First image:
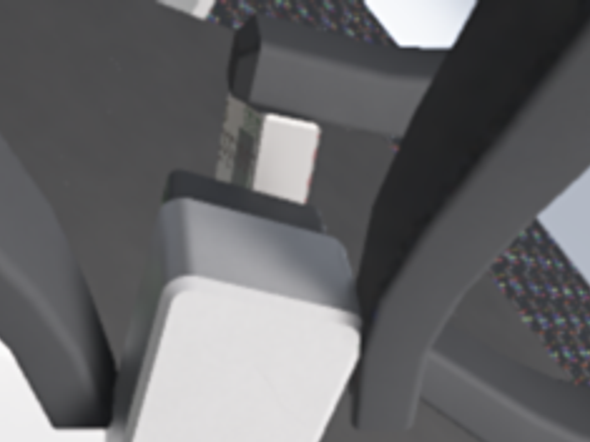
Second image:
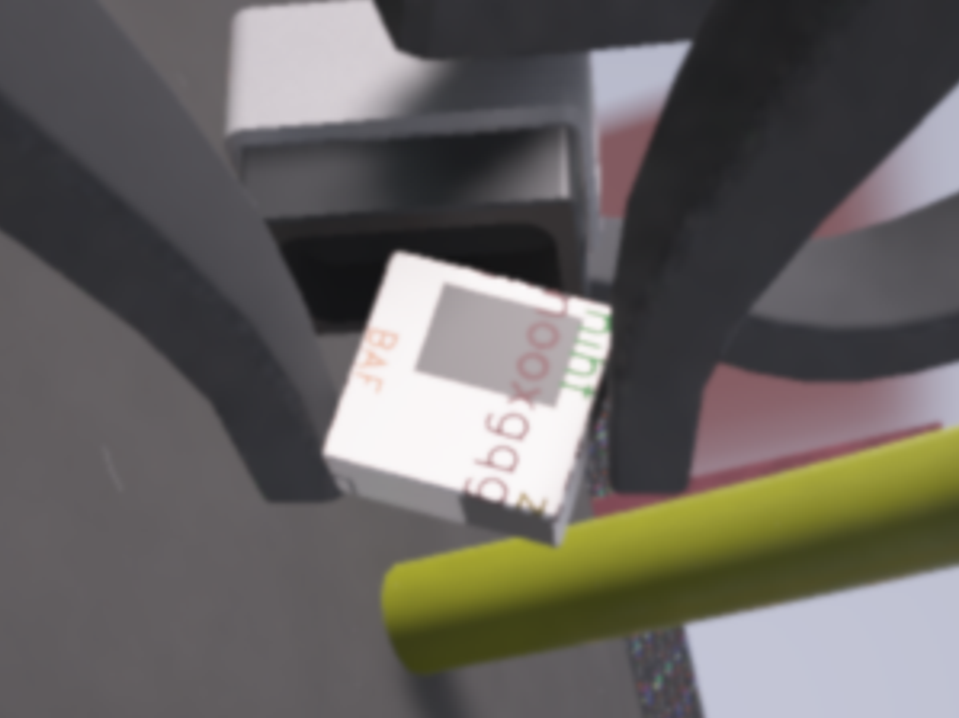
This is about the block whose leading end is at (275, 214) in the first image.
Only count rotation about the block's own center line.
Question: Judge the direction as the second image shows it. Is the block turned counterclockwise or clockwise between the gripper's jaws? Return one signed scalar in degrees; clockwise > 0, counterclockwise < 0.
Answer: -1
